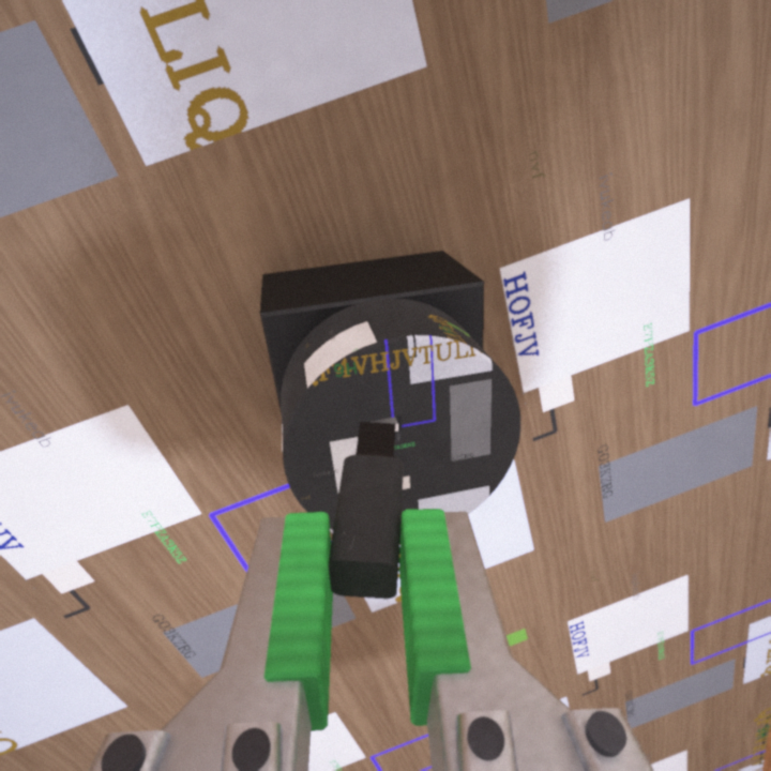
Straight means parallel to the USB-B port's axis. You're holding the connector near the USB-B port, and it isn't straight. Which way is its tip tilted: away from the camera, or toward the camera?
toward
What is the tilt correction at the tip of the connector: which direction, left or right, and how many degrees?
Left, 18°
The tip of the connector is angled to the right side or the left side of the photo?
It is angled to the right side.
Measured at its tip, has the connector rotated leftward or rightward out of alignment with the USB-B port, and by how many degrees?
Rightward, 18°
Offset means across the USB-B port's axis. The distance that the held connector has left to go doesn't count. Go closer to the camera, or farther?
Farther.
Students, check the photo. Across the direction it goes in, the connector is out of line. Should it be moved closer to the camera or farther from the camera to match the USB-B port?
Farther
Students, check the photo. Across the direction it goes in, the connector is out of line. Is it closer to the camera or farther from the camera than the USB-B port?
Closer
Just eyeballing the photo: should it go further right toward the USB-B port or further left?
It should go further right.
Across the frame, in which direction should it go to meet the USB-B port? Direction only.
right
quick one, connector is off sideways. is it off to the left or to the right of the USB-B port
to the left
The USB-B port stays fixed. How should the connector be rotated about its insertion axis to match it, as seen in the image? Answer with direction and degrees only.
counterclockwise 4 degrees
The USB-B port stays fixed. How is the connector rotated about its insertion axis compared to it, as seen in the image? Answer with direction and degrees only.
clockwise 4 degrees
